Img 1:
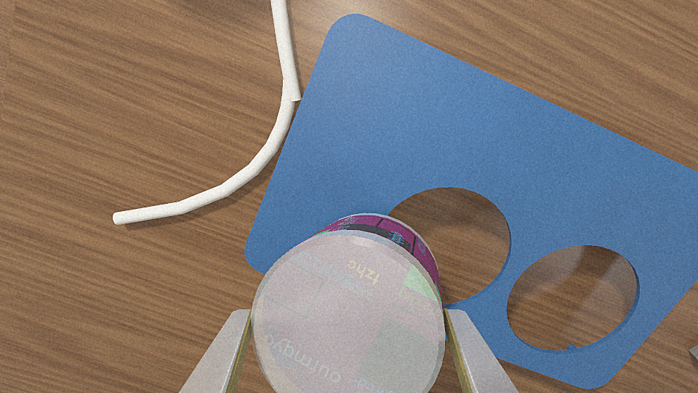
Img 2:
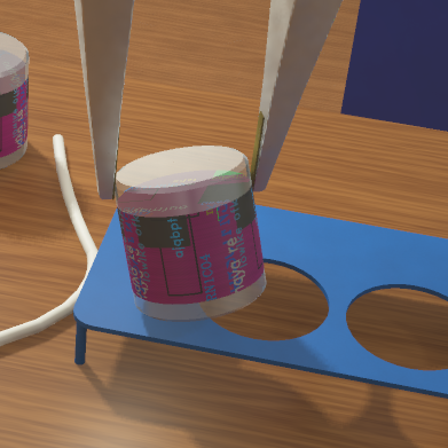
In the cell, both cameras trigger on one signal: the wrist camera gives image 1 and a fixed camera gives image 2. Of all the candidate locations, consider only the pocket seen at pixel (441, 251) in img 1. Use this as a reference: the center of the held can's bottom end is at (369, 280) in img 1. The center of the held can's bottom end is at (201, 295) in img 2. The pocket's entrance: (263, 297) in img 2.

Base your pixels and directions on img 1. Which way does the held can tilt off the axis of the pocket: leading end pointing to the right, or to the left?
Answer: right
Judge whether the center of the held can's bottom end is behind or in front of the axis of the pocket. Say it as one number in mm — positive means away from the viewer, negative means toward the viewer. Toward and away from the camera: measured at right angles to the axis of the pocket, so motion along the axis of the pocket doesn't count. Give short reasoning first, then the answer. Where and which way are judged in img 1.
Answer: Img 1: leading end at (369, 280), pocket at (441, 251)
Img 2: leading end at (201, 295), pocket at (263, 297)
Let g be the gap along the axis, d the offset away from img 1's camera, and s the offset to the right in img 1
s ≈ -35.0 mm
In img 1 it looks 1.4 mm out along the axis: 0.53 g + 0.84 d + 0.14 s = 1.4
In img 2 it looks -3.4 mm out along the axis: 0.79 g - 0.5 d + 0.35 s = -3.4
Solving: g = 11.4 mm, d = 0.3 mm
=> 0.3
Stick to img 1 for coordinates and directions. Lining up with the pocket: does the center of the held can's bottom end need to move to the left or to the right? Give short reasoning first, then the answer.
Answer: Leading end at (369, 280), pocket at (441, 251)
Gap along the axis ≈ 11.2 mm
Pushed straight in, it lands at (368, 267)
Its miss has a component of 75.2 px to the left
Scale that way ≈ 2.15 px/mm
Offset = 75.2 / 2.15 = 35.0 mm
=> right
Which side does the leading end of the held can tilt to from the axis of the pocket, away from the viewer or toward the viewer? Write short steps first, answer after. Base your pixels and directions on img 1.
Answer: Leading end at (369, 280)
50 mm back along its center line: (350, 320)
If it were straight, that would be at (375, 362)
The difference has a component of 40.2 px toward the viewer
At about 2.38 px/mm, that's 40.2 / 2.38 = 16.9 mm
Its back end leans asin(16.9 / 50) = 20° that way, so its leading end points away from the viewer
=> away
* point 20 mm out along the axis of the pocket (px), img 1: (451, 275)
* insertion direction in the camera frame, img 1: [0.00, -0.38, 0.92]
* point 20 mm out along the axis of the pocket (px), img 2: (268, 264)
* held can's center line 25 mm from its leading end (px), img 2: (192, 245)
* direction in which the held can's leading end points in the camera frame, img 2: [0.16, 0.93, 0.32]
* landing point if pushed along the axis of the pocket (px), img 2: (198, 313)
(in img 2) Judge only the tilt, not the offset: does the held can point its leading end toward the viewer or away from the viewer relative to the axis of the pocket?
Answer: toward
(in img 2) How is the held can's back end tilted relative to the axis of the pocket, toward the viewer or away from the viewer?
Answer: away
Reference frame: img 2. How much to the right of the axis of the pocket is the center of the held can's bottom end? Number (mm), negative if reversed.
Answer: -29.2
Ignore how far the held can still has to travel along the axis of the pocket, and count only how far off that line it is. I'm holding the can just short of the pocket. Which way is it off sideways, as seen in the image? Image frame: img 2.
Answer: Left.
